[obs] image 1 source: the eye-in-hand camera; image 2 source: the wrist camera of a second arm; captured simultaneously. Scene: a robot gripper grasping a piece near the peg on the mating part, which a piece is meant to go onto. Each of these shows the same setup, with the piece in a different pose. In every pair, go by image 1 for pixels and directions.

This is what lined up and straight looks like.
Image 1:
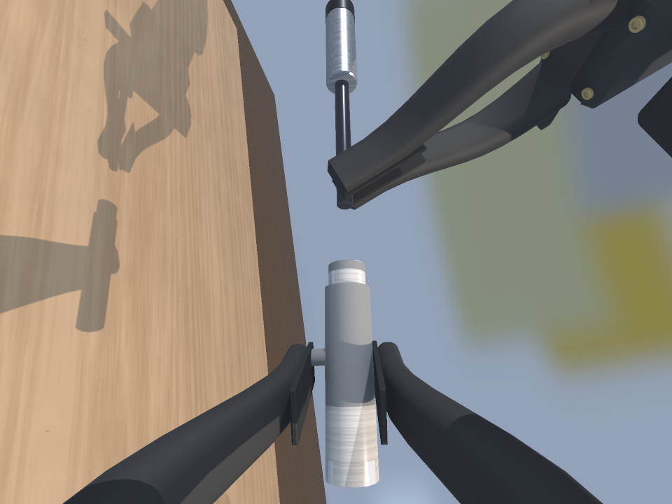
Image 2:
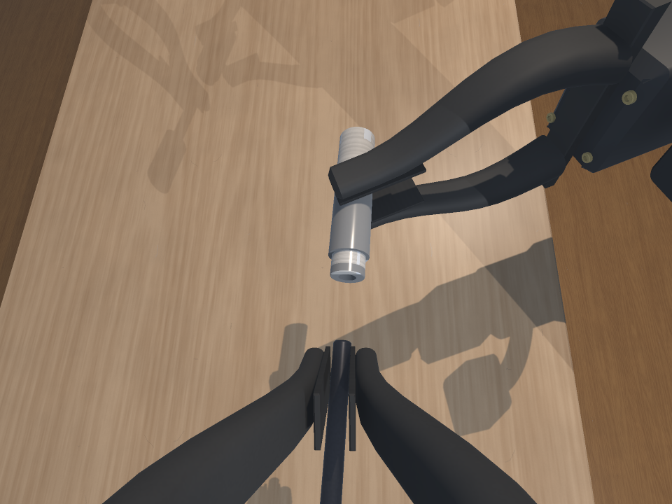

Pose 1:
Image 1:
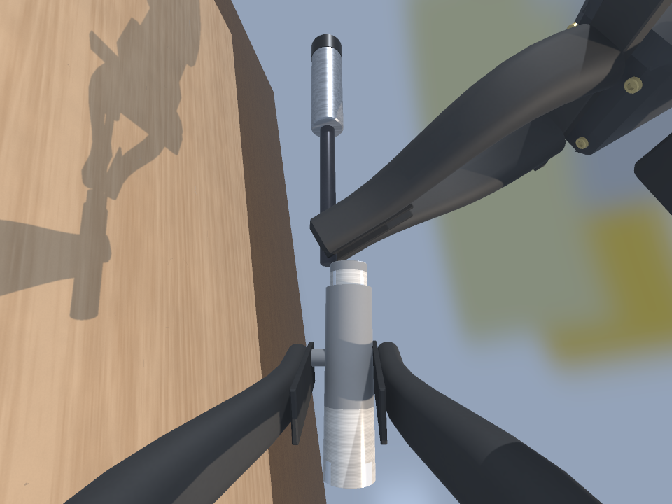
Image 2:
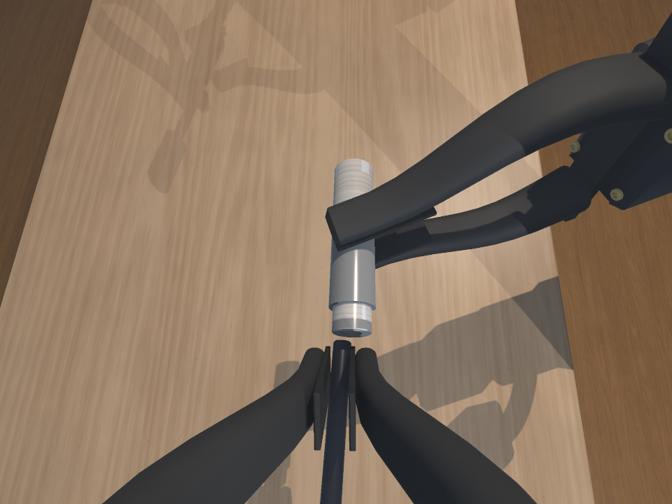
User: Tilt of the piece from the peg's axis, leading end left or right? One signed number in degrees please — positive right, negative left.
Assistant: 1

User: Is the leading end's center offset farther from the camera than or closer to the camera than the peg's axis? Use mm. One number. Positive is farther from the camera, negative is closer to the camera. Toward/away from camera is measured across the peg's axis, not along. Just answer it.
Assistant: -5.0
